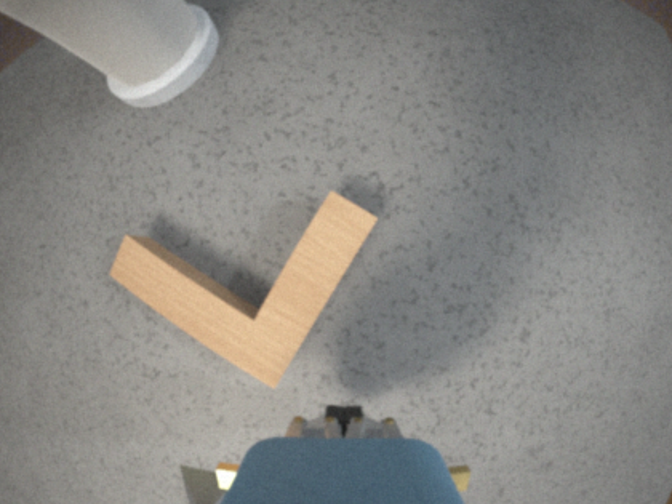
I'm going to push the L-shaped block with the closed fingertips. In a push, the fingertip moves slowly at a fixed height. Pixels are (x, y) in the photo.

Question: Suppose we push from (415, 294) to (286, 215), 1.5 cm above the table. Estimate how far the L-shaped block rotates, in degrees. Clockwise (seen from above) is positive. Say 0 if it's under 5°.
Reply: -38
